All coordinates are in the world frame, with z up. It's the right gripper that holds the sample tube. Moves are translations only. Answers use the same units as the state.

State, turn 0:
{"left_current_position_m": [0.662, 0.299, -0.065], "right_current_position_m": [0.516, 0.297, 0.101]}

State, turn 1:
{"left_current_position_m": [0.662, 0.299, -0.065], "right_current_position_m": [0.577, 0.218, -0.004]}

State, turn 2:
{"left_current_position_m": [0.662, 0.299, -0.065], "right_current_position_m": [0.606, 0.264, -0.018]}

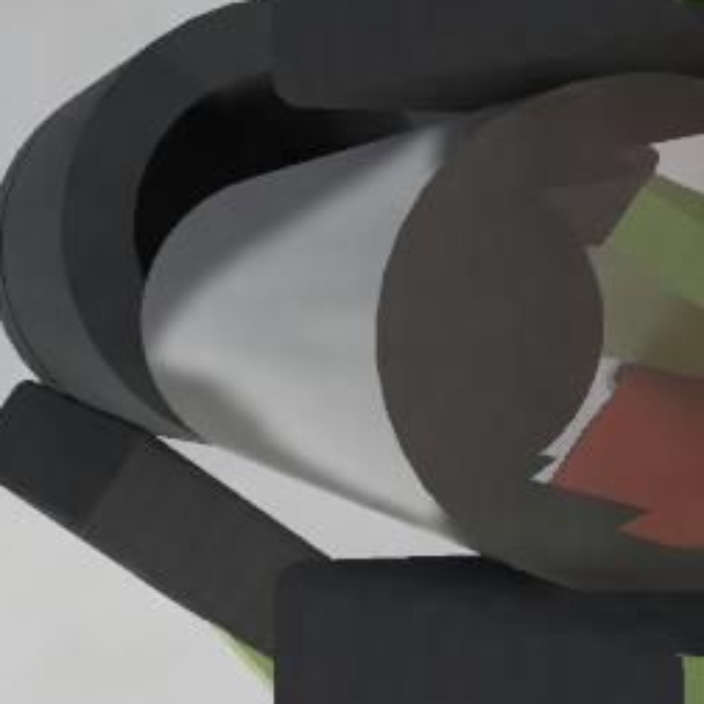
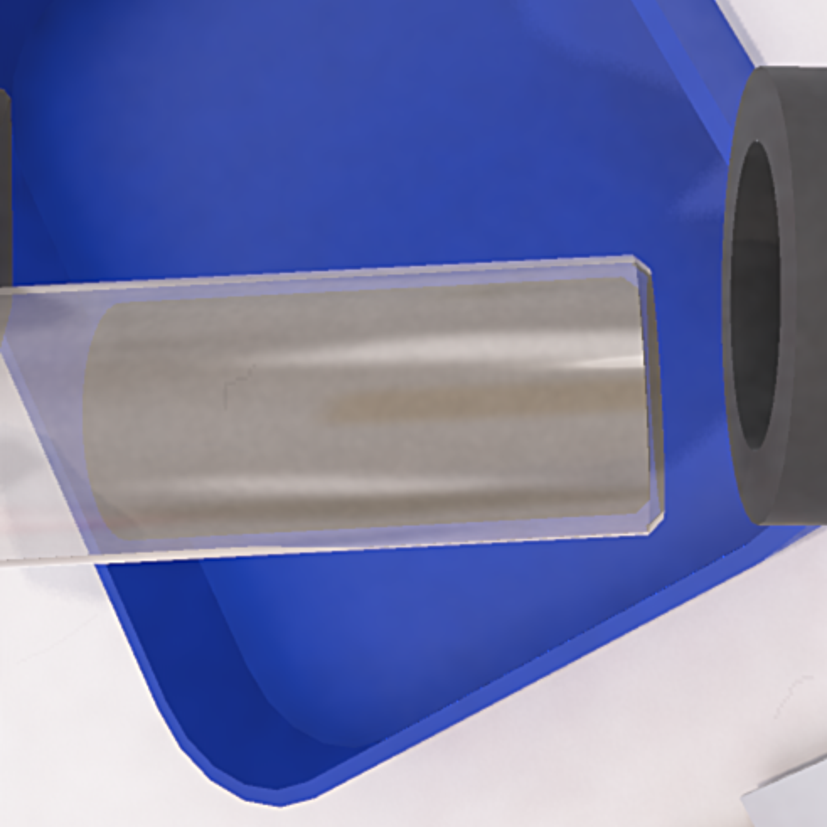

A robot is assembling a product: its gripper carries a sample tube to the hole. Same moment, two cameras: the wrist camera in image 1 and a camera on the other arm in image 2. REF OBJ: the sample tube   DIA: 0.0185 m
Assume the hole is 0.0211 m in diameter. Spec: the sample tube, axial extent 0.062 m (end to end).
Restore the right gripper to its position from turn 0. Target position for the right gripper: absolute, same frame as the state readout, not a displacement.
[0.516, 0.297, 0.101]
